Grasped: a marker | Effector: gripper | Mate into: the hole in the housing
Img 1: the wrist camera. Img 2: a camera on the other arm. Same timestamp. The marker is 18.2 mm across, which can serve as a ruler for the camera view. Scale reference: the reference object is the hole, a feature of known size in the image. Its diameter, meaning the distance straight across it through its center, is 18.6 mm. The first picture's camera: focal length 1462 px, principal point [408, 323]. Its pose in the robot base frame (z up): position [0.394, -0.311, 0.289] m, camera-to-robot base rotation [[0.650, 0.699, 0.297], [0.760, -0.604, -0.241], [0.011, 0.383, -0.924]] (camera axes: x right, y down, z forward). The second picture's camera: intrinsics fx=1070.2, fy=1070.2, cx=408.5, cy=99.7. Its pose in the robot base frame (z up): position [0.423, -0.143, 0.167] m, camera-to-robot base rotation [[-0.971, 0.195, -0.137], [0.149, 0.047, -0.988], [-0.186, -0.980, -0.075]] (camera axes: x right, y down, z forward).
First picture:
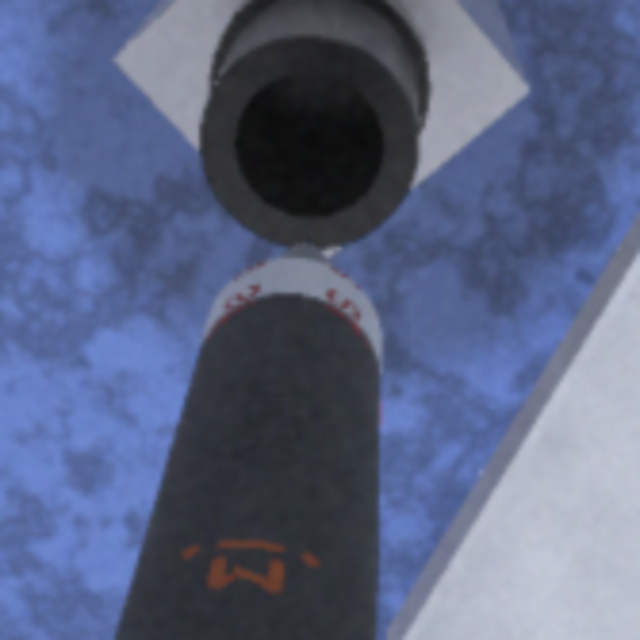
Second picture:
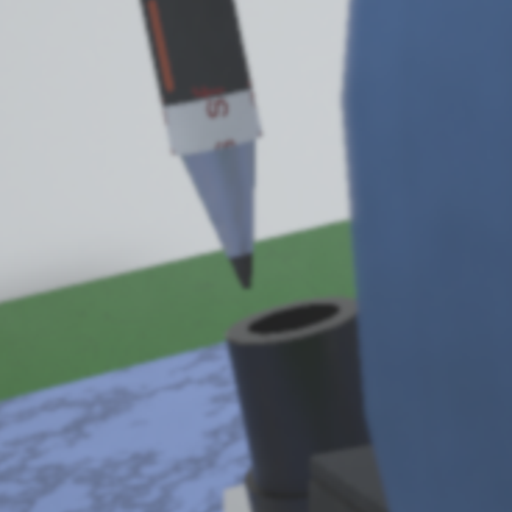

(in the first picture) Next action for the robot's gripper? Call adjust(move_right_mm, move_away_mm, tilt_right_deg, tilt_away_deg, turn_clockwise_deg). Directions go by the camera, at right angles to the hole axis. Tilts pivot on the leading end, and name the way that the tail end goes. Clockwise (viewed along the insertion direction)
adjust(-1.9, -10.4, 0, 0, 0)
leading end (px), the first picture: [308, 244]
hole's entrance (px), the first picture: [309, 146]
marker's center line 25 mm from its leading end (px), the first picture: [296, 323]
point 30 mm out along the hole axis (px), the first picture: [294, 224]
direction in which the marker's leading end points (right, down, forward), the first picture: [-0.01, -0.39, 0.92]
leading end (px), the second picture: [247, 288]
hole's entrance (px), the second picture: [294, 318]
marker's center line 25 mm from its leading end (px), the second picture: [222, 166]
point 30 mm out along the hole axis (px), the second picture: [263, 168]
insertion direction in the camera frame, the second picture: [0.19, 0.98, 0.07]
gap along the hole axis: 6.2 mm
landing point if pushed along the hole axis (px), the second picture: [253, 318]
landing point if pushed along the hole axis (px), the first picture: [310, 227]
